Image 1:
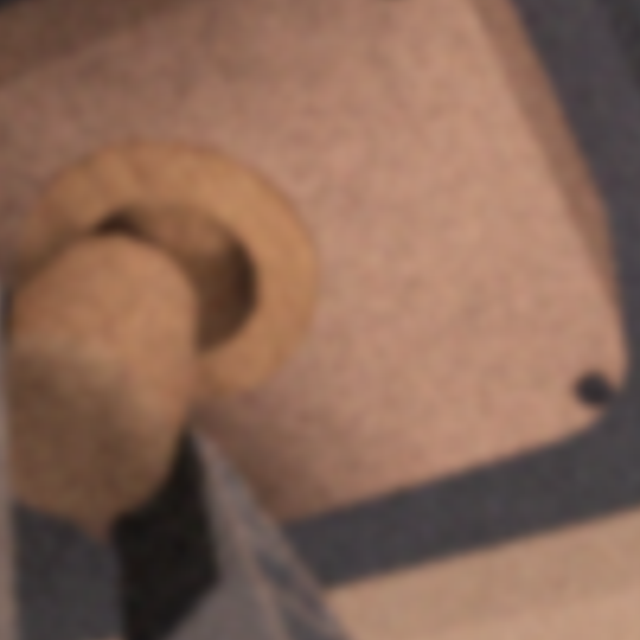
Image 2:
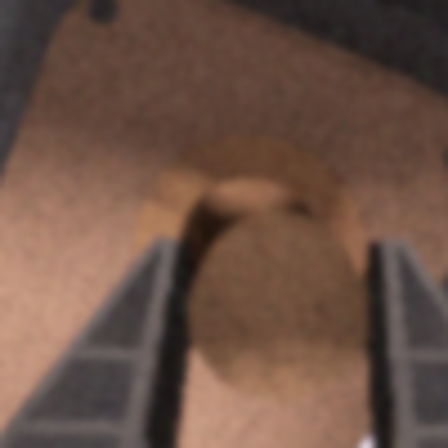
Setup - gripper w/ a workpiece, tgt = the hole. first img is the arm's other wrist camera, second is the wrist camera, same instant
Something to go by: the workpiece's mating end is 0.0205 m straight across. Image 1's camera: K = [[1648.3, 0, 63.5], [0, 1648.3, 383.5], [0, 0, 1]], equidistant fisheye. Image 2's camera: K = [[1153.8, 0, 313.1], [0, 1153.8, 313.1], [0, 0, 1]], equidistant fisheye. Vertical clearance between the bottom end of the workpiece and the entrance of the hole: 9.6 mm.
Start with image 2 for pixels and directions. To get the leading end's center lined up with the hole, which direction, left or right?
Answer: Left

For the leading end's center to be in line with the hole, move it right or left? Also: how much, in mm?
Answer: Left, 5 mm

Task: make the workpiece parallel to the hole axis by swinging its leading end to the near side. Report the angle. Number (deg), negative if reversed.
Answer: 3

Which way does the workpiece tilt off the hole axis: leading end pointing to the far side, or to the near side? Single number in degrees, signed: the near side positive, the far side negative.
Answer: -3

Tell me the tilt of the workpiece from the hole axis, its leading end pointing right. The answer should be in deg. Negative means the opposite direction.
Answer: -4

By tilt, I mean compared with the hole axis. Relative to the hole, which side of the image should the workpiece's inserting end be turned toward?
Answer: Right
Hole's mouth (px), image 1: (166, 281)
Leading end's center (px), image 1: (119, 303)
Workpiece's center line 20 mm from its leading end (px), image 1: (68, 414)
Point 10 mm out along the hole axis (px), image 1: (152, 333)
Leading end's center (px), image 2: (277, 270)
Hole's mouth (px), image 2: (249, 250)
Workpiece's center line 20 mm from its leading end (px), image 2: (278, 310)
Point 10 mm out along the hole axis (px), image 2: (242, 268)
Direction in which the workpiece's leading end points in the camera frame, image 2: [-0.04, -0.28, 0.96]
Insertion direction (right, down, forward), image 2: [0.04, -0.30, 0.95]
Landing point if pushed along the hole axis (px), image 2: (281, 252)
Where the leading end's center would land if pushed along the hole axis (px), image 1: (134, 254)

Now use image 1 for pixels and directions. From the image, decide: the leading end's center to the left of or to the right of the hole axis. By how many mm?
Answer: Left, 4 mm

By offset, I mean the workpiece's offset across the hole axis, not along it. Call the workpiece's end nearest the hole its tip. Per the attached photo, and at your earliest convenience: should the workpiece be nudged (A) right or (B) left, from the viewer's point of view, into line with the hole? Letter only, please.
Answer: A
